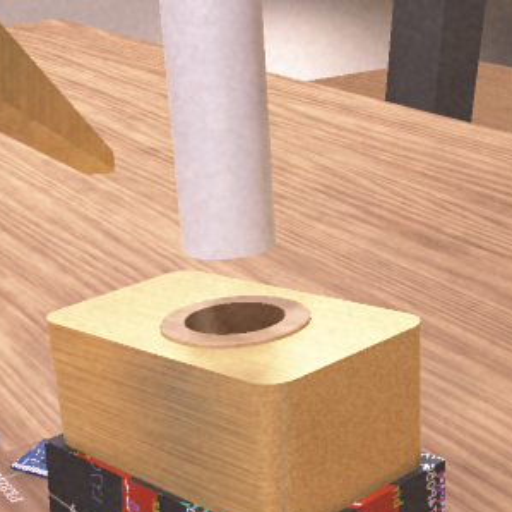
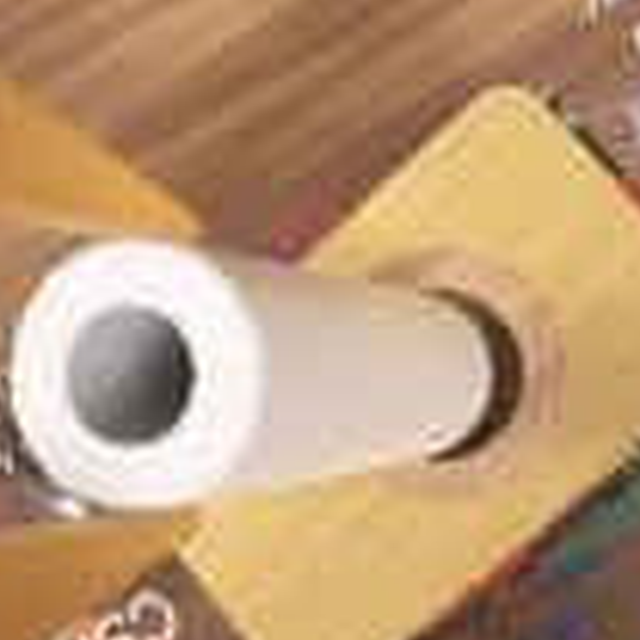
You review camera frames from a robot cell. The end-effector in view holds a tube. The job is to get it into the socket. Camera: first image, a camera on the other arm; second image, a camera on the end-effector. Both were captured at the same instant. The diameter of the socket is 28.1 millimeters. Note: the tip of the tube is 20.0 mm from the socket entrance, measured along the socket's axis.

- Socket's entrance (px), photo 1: (234, 317)
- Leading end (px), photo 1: (229, 246)
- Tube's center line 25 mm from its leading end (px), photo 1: (222, 152)
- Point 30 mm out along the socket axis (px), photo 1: (226, 210)
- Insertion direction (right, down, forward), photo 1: [0.12, 0.92, 0.38]
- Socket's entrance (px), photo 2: (439, 375)
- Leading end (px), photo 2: (410, 375)
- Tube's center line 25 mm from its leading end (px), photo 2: (365, 375)
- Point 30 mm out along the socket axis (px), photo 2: (393, 375)
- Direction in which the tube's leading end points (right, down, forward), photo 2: [0.39, 0.00, 0.92]
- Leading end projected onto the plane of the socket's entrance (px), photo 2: (439, 375)
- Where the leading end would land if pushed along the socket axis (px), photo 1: (234, 317)
